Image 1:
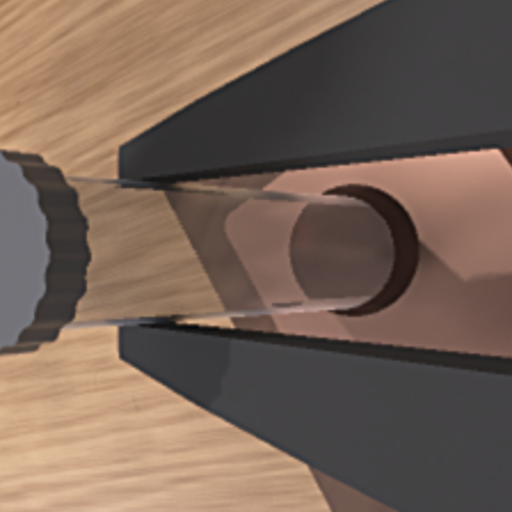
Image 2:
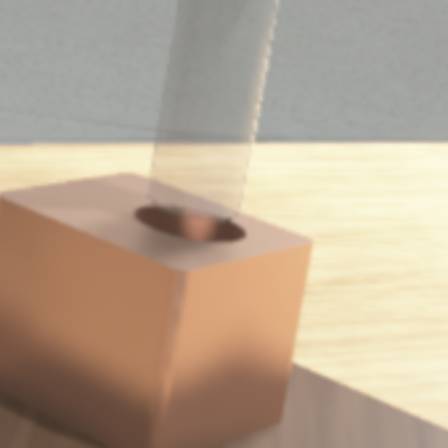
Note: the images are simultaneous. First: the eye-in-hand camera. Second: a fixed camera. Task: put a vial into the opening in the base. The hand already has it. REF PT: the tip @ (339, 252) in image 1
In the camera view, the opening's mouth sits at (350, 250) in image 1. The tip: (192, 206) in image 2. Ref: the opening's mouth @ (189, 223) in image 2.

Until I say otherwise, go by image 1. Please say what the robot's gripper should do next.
It's lined up and straight, so guide it straight in.
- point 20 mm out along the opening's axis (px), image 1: (290, 250)
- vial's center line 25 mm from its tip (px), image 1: (260, 252)
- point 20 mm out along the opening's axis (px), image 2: (205, 130)
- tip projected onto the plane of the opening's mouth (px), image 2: (190, 222)
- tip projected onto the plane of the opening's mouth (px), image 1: (349, 252)
